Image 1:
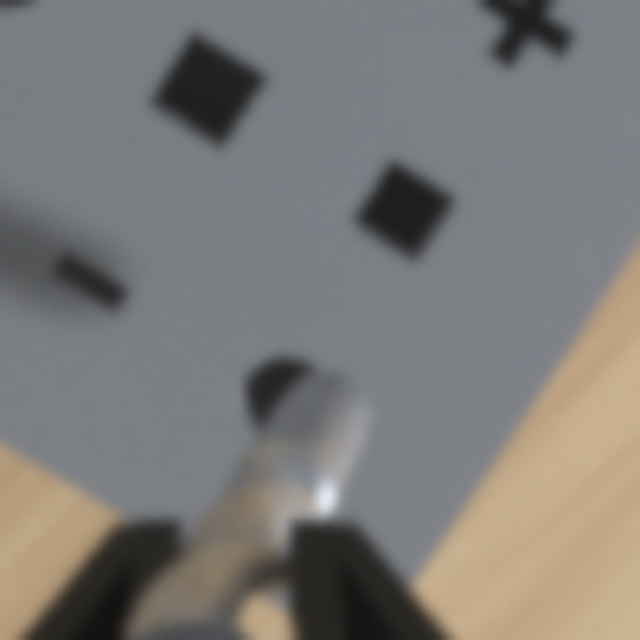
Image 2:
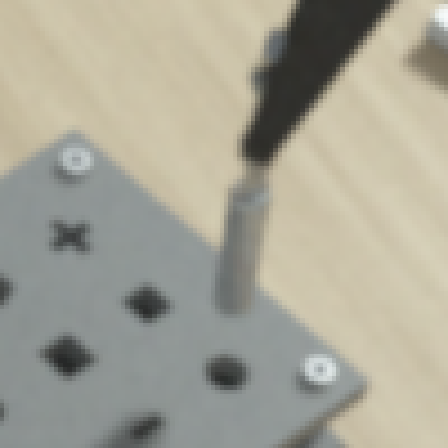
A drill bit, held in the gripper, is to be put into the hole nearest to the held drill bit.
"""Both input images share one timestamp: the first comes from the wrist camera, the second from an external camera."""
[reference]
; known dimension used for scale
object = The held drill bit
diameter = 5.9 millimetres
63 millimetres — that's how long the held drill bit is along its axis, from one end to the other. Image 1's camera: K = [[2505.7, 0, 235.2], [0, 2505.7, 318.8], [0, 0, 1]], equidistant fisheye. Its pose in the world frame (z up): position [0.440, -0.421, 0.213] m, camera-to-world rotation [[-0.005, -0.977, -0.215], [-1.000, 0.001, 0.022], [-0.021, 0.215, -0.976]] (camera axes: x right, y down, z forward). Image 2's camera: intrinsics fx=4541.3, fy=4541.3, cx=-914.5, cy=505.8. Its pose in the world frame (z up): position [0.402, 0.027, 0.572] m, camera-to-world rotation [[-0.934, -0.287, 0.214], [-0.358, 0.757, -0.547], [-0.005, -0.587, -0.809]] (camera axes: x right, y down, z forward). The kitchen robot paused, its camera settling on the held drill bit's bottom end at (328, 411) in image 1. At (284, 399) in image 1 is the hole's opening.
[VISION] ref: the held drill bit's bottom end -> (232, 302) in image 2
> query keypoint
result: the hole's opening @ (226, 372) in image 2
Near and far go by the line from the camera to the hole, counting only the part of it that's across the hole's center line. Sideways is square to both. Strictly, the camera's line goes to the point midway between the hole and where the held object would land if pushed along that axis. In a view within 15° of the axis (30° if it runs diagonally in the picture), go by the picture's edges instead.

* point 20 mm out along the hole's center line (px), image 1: (283, 474)
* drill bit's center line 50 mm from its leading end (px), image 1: (227, 583)
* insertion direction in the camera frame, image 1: [0.02, -0.22, 0.98]
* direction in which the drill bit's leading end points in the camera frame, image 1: [0.13, -0.13, 0.98]
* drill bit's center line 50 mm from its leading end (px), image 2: (265, 100)
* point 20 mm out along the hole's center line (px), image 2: (253, 288)
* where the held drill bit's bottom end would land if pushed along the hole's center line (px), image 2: (216, 353)
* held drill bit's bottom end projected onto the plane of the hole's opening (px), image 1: (325, 369)
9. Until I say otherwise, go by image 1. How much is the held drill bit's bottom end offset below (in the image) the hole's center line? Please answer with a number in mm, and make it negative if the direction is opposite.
-2.3
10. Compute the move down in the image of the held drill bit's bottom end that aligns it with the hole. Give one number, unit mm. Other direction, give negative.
2.3
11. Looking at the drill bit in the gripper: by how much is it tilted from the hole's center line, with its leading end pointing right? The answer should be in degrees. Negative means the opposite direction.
7
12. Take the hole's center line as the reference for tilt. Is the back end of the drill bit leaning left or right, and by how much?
Left, 7°
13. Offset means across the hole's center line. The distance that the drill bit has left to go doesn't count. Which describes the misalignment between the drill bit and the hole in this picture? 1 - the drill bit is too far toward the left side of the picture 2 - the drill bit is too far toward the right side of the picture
2
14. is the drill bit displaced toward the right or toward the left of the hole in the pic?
toward the right
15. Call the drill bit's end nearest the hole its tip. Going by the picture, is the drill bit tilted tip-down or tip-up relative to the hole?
tip-down
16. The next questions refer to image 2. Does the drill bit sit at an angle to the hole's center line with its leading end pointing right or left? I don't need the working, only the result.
right
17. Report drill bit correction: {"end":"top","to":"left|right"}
{"end":"top","to":"right"}
